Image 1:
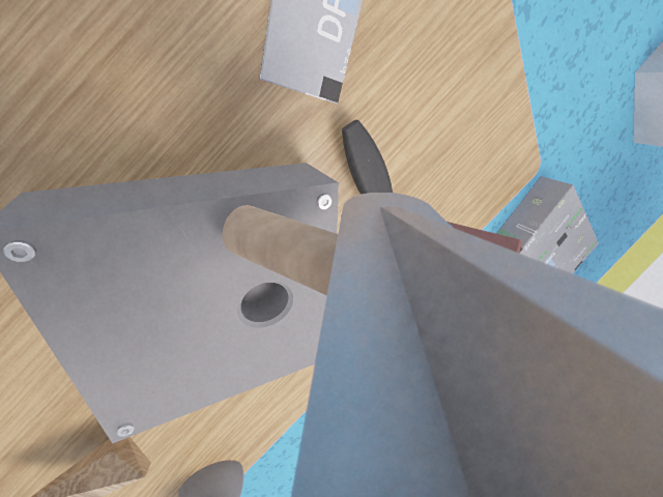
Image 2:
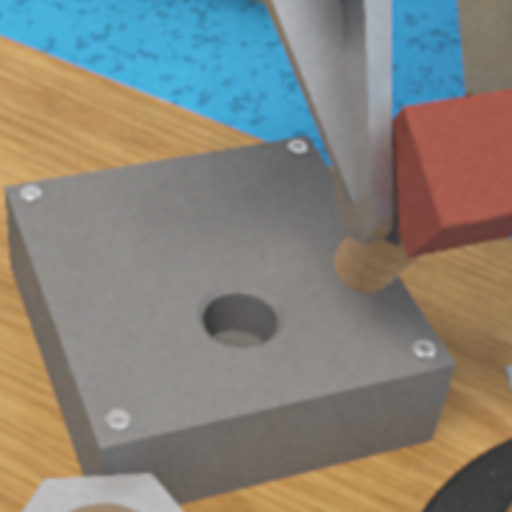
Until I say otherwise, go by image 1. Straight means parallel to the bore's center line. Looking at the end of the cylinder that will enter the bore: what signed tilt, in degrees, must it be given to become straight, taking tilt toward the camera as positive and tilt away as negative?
-8°
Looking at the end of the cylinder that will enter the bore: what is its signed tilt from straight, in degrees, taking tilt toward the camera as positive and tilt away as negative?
8°
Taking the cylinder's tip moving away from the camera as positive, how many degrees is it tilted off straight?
-8°
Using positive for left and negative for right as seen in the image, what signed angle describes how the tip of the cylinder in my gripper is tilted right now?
28°
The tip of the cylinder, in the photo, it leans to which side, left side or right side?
left
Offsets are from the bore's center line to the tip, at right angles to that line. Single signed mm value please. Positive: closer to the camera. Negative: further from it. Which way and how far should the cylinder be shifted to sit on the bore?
-33
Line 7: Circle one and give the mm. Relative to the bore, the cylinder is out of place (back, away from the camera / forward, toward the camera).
Forward, toward the camera, 33 mm
